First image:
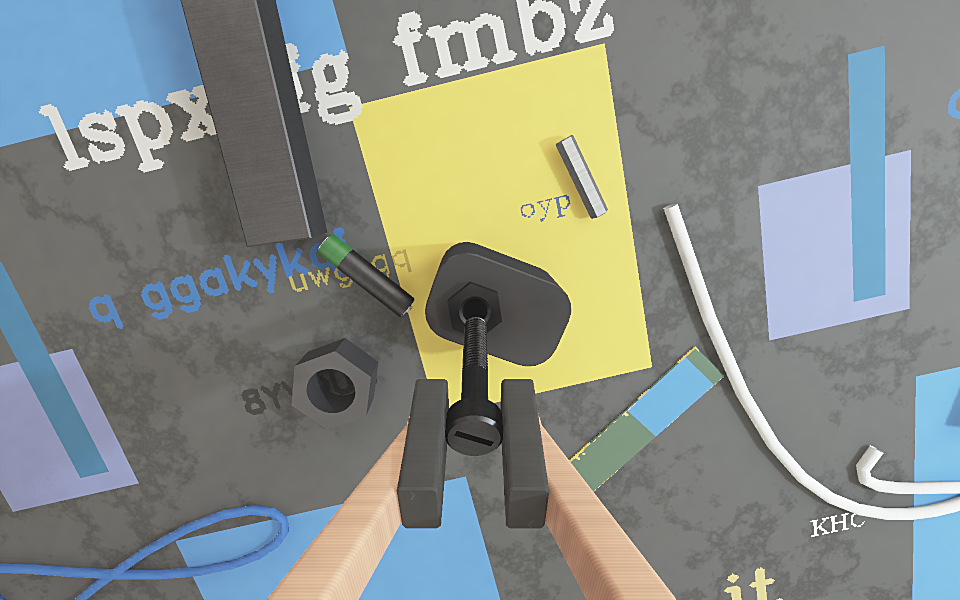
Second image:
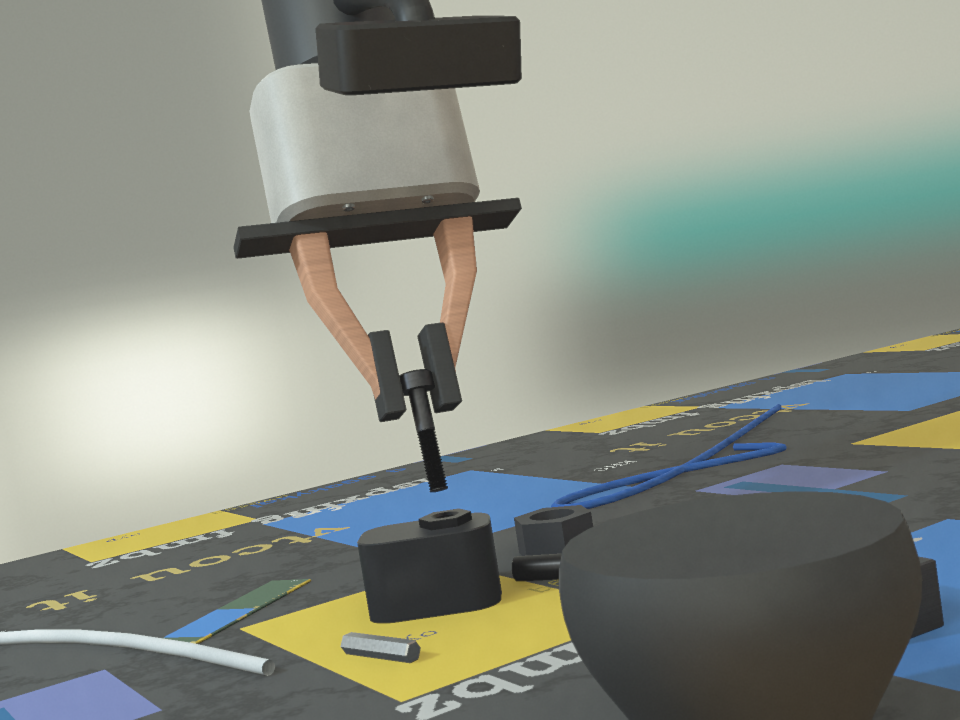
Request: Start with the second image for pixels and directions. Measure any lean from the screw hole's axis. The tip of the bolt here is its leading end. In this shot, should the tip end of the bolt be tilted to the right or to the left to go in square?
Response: It should be tilted to the left.
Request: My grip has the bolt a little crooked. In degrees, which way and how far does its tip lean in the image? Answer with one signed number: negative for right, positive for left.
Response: -3°
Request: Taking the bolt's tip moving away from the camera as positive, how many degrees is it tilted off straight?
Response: -18°
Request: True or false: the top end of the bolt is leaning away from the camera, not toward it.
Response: True
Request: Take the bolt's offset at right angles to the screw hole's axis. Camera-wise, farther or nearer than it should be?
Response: Farther
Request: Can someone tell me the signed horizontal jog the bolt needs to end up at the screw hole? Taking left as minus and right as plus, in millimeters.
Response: +1 mm
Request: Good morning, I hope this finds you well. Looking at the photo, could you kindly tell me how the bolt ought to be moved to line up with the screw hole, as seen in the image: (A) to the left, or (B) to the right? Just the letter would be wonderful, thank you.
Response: B
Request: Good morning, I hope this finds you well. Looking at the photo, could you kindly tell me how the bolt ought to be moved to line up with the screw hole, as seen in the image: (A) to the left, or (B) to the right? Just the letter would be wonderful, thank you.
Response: B
